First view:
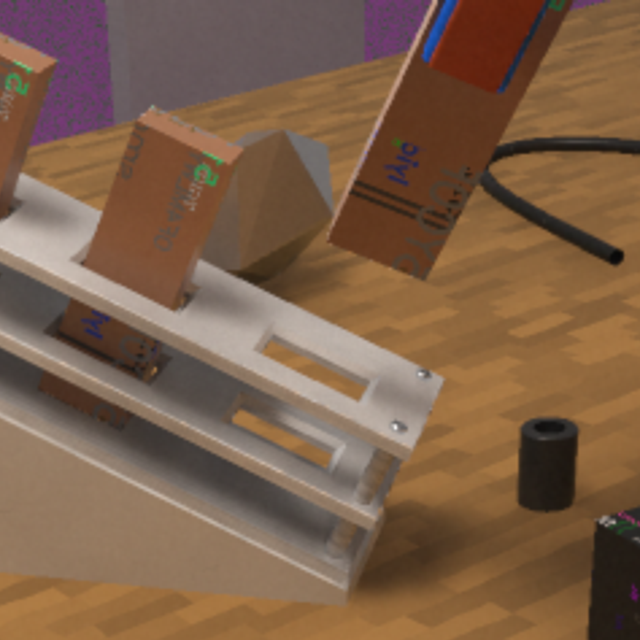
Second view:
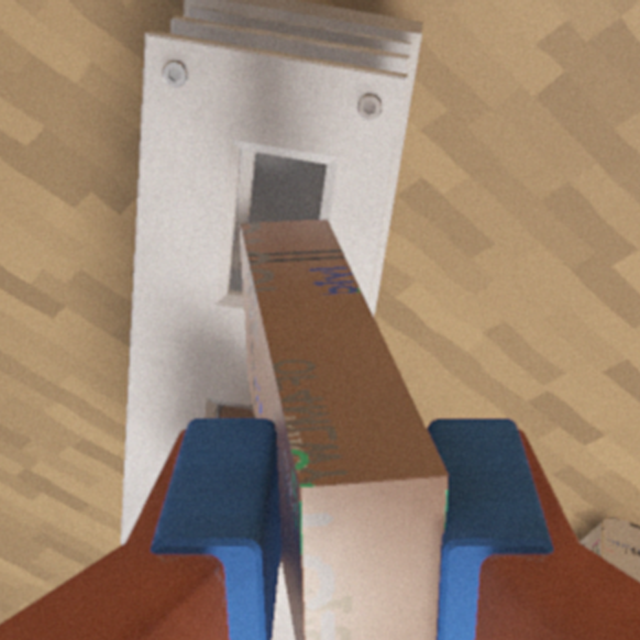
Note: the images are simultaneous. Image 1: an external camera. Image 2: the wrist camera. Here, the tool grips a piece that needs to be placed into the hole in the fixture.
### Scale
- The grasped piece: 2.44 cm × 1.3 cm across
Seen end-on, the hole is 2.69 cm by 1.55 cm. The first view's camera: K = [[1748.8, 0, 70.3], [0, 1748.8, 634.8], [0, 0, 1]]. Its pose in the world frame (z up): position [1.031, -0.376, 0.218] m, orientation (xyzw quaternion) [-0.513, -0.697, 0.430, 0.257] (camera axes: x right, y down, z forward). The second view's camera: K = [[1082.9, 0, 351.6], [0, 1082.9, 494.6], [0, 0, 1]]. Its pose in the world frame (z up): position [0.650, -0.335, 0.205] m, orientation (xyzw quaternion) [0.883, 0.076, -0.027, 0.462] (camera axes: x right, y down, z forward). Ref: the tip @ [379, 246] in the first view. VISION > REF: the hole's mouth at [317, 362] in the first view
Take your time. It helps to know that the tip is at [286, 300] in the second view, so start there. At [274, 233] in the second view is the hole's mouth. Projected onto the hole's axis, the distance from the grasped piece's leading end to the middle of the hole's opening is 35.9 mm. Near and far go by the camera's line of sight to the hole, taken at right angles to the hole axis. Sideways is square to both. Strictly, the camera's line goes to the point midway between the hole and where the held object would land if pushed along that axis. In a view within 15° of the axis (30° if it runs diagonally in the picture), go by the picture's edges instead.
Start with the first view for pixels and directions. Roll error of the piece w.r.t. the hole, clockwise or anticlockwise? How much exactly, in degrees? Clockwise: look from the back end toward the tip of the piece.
9° anticlockwise
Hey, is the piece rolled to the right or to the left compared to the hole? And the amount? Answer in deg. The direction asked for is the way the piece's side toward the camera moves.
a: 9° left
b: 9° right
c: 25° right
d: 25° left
b
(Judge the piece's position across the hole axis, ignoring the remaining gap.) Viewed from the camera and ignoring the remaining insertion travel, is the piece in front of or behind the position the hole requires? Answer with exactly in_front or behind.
in_front
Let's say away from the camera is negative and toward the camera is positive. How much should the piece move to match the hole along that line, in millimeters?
-6.3 mm
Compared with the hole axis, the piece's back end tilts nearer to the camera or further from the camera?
nearer
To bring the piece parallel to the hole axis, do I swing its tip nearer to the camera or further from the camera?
nearer
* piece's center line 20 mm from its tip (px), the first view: [414, 176]
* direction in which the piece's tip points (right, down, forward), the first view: [-0.25, 0.61, 0.75]
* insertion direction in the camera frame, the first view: [-0.32, 0.74, 0.59]
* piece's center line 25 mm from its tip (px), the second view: [306, 367]
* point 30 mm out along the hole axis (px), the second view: [250, 290]
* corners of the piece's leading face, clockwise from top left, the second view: [239, 223], [328, 218], [329, 371], [247, 376]
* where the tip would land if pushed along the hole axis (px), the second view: [309, 231]
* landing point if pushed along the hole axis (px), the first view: [317, 375]
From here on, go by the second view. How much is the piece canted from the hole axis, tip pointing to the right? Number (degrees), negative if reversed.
-12
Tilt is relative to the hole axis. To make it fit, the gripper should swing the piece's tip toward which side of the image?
Right
